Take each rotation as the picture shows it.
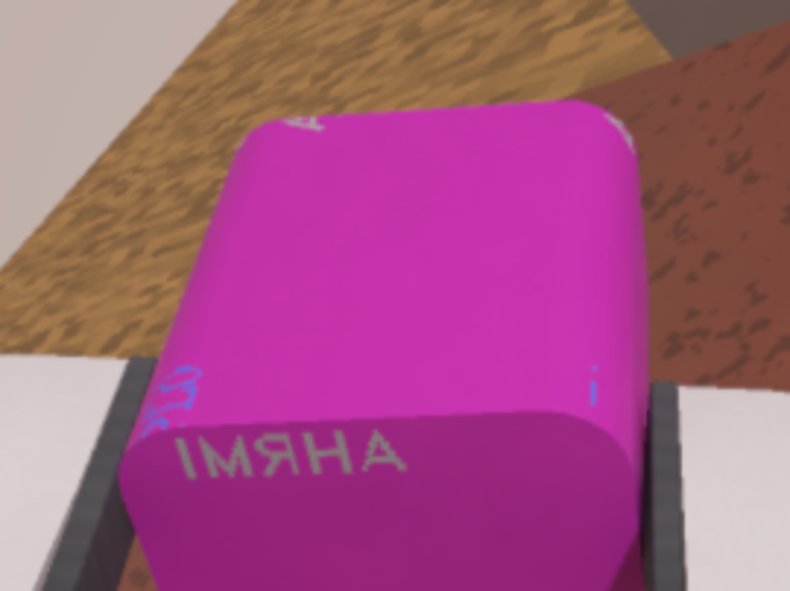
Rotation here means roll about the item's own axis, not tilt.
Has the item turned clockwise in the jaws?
no
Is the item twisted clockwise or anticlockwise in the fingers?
anticlockwise
